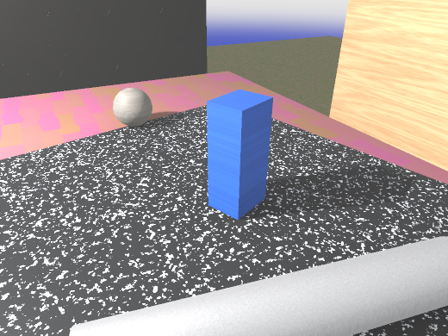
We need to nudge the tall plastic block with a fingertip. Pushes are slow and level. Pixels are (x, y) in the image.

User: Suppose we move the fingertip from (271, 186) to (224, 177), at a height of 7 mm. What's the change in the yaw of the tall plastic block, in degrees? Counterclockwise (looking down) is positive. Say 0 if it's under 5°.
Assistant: 59
